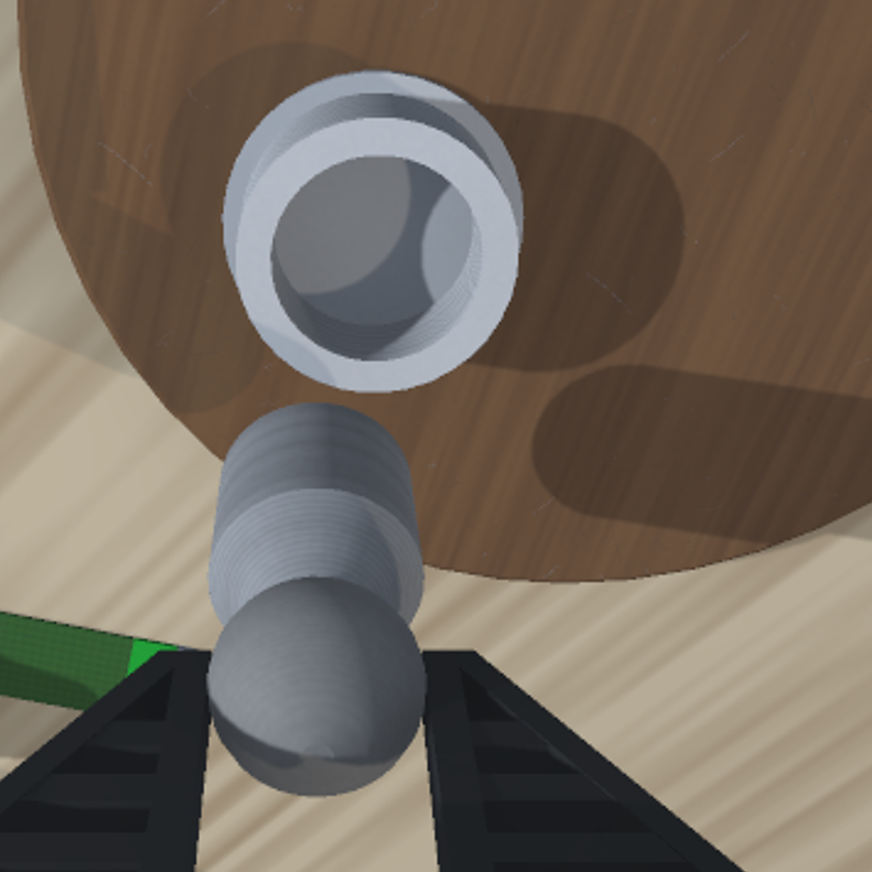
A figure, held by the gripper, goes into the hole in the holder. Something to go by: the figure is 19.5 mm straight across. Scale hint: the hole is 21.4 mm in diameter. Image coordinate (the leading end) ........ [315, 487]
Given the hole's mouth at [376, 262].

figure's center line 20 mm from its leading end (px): [316, 595]
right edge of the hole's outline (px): [483, 257]
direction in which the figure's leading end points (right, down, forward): [0.00, -0.51, 0.86]
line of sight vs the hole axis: 19°
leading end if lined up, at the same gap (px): [380, 295]
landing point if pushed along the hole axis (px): [315, 445]
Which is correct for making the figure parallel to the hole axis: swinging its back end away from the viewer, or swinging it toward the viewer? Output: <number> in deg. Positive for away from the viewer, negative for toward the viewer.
0
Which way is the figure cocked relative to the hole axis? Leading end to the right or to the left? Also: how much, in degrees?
0°
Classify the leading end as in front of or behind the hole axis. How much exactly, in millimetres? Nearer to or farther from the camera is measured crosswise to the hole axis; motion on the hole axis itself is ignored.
behind, 20.2 mm
